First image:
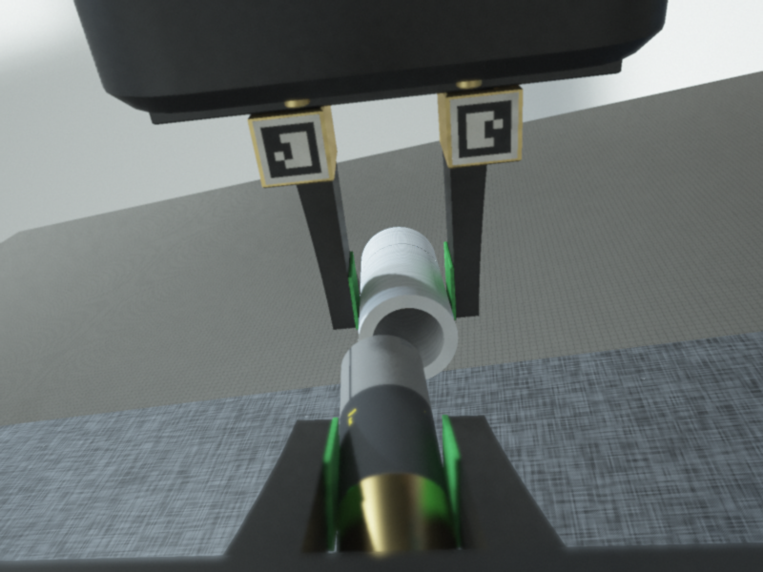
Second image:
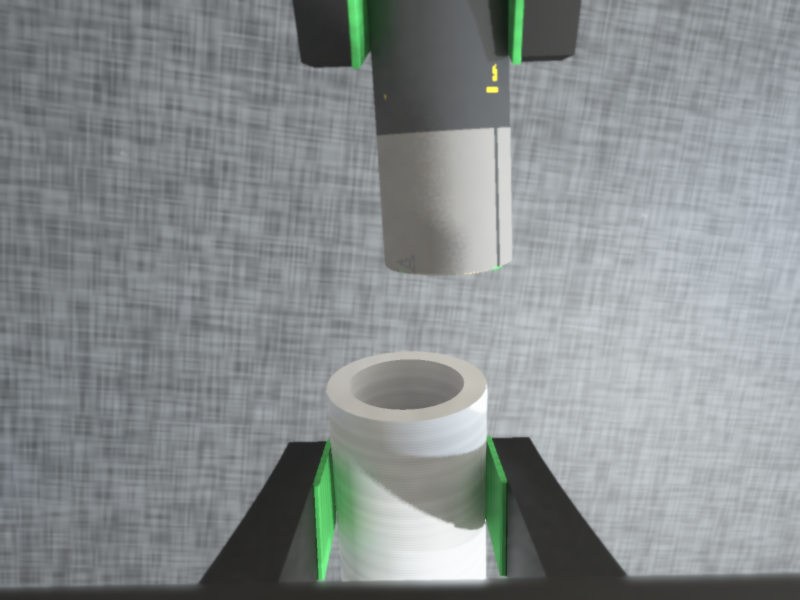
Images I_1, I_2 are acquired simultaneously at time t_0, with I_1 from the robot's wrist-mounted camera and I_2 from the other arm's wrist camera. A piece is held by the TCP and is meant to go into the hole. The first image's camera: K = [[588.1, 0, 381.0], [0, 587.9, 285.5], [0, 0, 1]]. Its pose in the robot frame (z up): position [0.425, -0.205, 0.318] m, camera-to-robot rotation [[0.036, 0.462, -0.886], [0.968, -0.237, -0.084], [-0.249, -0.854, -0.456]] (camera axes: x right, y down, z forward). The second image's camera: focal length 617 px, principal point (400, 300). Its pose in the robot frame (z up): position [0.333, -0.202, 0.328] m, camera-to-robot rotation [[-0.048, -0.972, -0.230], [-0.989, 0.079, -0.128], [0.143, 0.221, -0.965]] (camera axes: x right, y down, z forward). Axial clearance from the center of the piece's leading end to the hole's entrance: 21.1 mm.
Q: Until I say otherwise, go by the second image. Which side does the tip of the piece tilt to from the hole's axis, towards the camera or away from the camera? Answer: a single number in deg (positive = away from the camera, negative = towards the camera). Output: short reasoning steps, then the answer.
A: Tip at (448, 263)
30 mm back along its center line: (439, 40)
If it were straight, that would be at (445, 38)
The difference has a component of 1.4 px away from the camera
At about 0.75 px/mm, that's 1.4 / 0.75 = 1.9 mm
Its rear end leans asin(1.9 / 30) = 4° that way, so its tip points towards the camera
Answer: -4

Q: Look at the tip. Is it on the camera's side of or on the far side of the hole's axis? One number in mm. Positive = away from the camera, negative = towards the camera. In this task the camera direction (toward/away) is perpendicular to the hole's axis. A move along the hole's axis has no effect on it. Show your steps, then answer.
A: The second image: tip at (448, 263), hole at (406, 382)
The first image: tip at (382, 369), hole at (408, 340)
Let g be the gap along the axis, d the offset away from the second image's camera, and s the offset to the right in the second image
s ≈ 6.8 mm
In the second image it looks 16.9 mm out along the axis: 0.9 g + 0.43 d - 0.02 s = 16.9
In the first image it looks 5.6 mm out along the axis: 0.48 g + 0.88 d - 0.04 s = 5.6
Solving: g = 21.3 mm, d = -4.9 mm
Answer: -4.9

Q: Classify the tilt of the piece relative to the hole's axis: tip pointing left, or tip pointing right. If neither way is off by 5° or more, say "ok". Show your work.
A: Tip at (448, 263)
30 mm back along its center line: (439, 40)
If it were straight, that would be at (445, 38)
The difference has a component of 5.9 px left
At about 7.65 px/mm, that's 5.9 / 7.65 = 0.8 mm
Its rear end leans asin(0.8 / 30) = 2° that way, so its tip points right
Answer: ok
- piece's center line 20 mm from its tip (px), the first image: (386, 428)
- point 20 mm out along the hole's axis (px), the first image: (413, 382)
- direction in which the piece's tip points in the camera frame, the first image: [-0.05, -0.44, 0.89]
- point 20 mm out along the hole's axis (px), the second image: (402, 263)
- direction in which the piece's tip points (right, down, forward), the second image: [0.06, 0.97, 0.25]
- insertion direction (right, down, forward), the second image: [0.04, 0.95, 0.31]
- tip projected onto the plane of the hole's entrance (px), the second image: (449, 394)
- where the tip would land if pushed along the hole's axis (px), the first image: (380, 326)

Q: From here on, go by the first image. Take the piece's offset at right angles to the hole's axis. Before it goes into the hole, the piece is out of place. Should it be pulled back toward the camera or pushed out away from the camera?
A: Pushed out

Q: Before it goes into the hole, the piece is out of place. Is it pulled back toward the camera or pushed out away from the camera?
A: Pulled back

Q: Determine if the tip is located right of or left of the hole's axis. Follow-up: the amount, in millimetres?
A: 6.8 mm left

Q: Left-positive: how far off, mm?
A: 6.8 mm

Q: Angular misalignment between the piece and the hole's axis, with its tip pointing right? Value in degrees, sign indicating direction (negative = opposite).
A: -1
